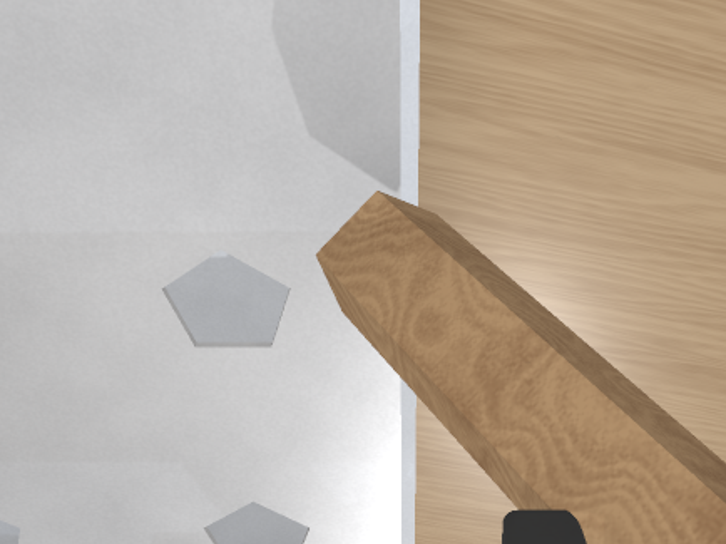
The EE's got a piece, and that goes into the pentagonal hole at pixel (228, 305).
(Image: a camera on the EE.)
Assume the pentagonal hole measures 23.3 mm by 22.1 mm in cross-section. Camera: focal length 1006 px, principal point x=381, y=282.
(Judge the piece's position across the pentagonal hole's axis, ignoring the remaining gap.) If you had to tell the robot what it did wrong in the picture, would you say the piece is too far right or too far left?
I'd say it's too far right.
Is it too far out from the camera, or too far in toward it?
Too far in toward the camera, 24.1 mm.
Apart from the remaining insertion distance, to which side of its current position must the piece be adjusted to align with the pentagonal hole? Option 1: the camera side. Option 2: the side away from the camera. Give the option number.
2
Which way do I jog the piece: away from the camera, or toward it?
away
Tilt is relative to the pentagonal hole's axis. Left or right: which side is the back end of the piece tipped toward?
Right
